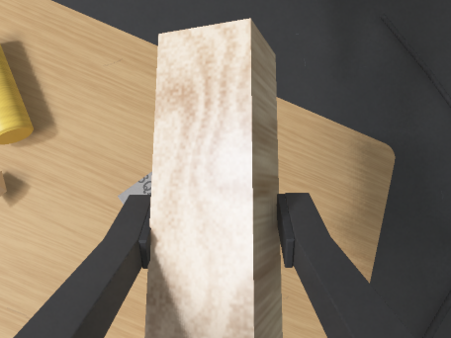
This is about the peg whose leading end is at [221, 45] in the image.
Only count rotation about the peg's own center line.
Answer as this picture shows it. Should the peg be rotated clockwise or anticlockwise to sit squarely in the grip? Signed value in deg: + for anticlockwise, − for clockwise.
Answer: -20
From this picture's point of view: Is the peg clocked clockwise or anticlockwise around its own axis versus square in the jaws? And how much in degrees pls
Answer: anticlockwise, 20 deg
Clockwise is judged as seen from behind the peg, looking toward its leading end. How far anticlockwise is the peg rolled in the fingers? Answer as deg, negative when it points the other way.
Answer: +20
